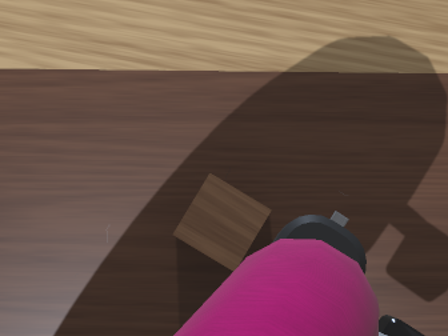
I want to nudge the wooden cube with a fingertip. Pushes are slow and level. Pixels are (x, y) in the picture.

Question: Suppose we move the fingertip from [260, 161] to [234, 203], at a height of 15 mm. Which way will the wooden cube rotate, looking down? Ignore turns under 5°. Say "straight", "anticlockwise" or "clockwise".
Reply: straight
